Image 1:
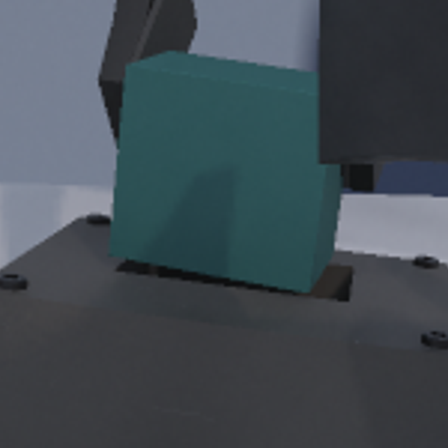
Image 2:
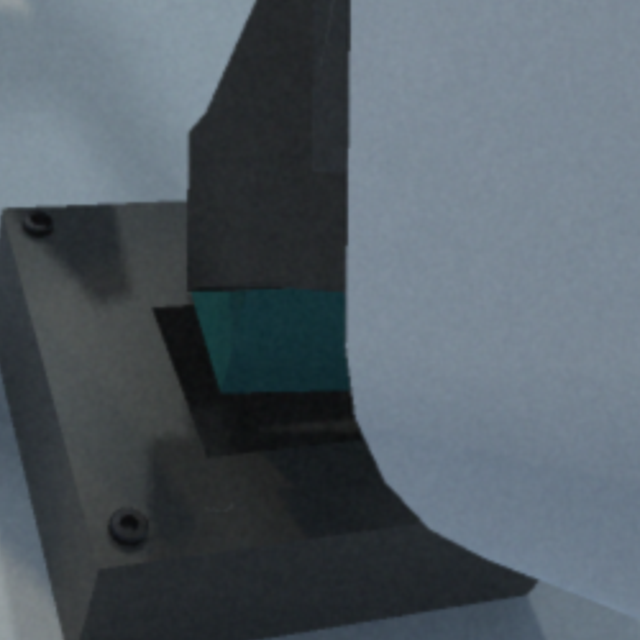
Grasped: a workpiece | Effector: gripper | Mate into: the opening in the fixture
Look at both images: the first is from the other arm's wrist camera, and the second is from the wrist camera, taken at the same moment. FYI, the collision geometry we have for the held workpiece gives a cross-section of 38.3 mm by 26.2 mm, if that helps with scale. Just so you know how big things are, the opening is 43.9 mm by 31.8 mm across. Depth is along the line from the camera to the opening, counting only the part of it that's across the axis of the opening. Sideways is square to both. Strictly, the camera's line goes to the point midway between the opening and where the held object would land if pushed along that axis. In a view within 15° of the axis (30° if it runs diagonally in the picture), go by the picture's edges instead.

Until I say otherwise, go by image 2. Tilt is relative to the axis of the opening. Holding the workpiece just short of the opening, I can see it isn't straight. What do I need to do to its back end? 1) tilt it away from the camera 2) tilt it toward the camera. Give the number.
2
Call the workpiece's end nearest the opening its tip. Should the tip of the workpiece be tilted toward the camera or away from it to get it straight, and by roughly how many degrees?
Away from the camera, 3°
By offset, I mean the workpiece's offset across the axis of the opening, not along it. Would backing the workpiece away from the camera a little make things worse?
Yes
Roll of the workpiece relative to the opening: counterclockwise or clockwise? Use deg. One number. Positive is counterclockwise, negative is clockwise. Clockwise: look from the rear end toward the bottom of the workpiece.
-7
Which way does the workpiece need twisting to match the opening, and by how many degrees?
Counterclockwise, 7°
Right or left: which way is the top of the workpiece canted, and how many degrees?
Left, 4 degrees
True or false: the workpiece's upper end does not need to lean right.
false
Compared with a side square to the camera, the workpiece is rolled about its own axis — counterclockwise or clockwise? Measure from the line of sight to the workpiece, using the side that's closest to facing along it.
counterclockwise
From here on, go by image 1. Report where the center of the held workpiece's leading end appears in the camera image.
x=224, y=256
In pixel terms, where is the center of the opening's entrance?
x=240, y=268
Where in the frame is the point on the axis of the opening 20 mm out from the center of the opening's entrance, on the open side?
x=251, y=168
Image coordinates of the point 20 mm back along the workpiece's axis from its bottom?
x=236, y=155
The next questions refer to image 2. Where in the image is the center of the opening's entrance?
x=302, y=367
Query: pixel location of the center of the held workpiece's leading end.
x=315, y=335
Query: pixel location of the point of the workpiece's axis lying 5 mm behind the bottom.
x=322, y=313
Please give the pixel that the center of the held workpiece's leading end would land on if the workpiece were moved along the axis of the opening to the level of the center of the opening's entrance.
x=310, y=347
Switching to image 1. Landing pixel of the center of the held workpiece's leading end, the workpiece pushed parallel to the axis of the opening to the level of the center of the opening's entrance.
x=223, y=271
